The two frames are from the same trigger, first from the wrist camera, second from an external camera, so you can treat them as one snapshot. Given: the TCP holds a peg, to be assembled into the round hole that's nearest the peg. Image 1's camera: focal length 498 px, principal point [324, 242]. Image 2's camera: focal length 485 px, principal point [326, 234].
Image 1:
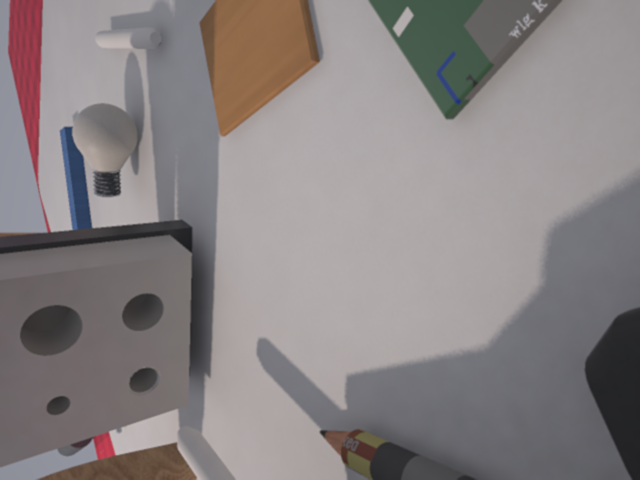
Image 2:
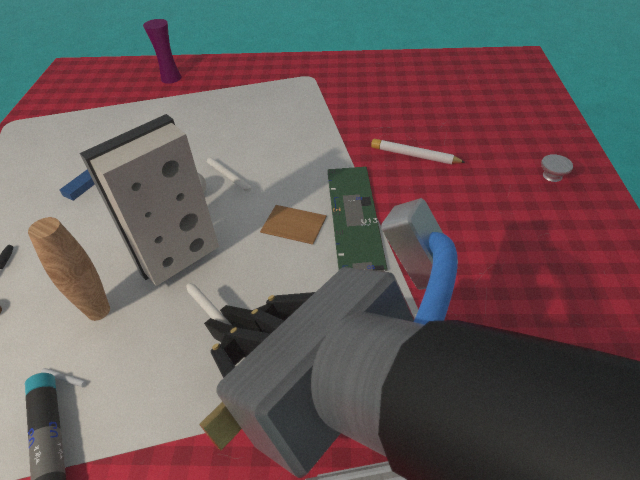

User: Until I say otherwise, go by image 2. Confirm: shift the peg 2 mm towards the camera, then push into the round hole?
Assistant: Yes. It's already straight, so go ahead.
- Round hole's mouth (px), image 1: [144, 381]
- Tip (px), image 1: [183, 432]
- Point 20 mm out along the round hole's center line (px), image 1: [165, 414]
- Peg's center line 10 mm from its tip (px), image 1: [197, 452]
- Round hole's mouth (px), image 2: [168, 262]
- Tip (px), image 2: [188, 285]
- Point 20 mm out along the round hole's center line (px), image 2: [181, 276]
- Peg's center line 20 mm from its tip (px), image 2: [202, 300]
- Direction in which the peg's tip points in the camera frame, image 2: [-0.68, -0.54, 0.50]
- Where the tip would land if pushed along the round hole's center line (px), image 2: [168, 263]
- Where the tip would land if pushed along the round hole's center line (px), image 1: [148, 380]
